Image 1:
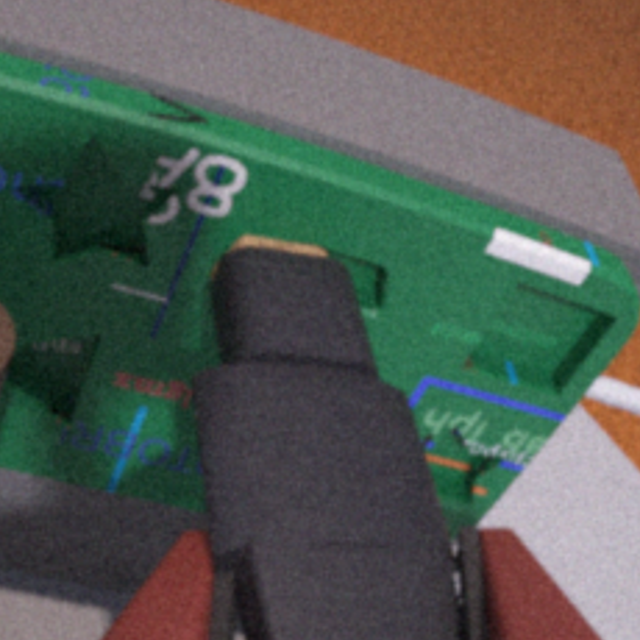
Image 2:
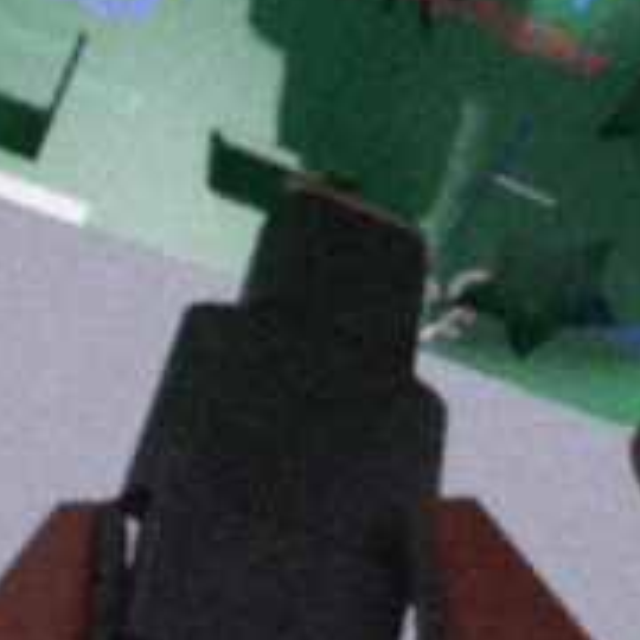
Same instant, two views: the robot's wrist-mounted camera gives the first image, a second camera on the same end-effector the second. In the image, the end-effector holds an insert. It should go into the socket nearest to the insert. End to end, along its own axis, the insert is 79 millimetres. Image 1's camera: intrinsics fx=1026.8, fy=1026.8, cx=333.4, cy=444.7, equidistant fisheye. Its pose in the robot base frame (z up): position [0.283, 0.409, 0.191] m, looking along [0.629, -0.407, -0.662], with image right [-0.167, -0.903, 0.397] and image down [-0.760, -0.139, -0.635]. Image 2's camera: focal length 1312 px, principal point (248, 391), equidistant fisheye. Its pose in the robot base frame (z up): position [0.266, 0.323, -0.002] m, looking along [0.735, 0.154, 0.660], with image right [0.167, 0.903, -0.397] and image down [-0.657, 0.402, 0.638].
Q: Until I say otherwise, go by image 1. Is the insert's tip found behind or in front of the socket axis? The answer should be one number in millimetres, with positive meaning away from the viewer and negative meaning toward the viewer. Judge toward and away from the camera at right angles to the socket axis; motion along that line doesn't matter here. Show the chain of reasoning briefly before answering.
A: Image 1: leading end at (275, 261), socket at (333, 278)
Image 2: leading end at (347, 225), socket at (276, 183)
Let g be the gap along the axis, d the offset away from image 1's camera, and s the offset to the right in image 1
s ≈ -9.6 mm
In image 1 it looks -4.0 mm out along the axis: 0.63 g + 0.78 d + 0.03 s = -4.0
In image 2 it looks 4.8 mm out along the axis: 0.58 g - 0.81 d + 0.08 s = 4.8
Solving: g = 1.4 mm, d = -5.9 mm
Answer: -5.9

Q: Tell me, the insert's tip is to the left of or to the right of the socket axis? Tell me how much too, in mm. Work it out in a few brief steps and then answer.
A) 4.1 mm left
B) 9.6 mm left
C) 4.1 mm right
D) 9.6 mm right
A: Leading end at (275, 261), socket at (333, 278)
Gap along the axis ≈ 1.4 mm
Pushed straight in, it lands at (275, 256)
Its miss has a component of 56.7 px to the left
Scale that way ≈ 5.91 px/mm
Offset = 56.7 / 5.91 = 9.6 mm
Answer: B

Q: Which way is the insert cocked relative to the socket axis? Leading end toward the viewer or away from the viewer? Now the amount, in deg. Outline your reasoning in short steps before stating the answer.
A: If it were straight, the insert would be seen about 37° from end-on
It's seen about 41° from end-on
Its rear end leans 41 - 37 = 4° away from the viewer, so its leading end points toward the viewer
Answer: 4° toward

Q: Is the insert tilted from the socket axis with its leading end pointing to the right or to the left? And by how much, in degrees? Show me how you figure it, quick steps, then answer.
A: Leading end at (275, 261)
50 mm back along its center line: (327, 501)
If it were straight, that would be at (285, 493)
The difference has a component of 41.6 px to the right
At about 7.52 px/mm, that's 41.6 / 7.52 = 5.5 mm
Its rear end leans asin(5.5 / 50) = 6° that way, so its leading end points to the left
Answer: 6° left

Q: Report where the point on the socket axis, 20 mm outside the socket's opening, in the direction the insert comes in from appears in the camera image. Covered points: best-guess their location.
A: (342, 358)

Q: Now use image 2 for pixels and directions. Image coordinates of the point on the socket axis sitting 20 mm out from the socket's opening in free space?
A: (268, 277)

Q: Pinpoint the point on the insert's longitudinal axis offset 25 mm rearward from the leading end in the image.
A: (323, 339)

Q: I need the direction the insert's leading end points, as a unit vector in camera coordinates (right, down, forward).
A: [0.18, -0.65, 0.74]

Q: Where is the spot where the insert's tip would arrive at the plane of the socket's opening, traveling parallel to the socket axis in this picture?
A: (347, 219)

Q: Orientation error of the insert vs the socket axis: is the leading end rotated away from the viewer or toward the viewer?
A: away

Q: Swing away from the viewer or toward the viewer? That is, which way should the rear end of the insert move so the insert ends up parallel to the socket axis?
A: away

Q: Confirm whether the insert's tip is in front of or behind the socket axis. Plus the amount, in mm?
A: 5.4 mm behind

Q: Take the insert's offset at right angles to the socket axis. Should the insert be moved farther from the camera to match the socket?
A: No
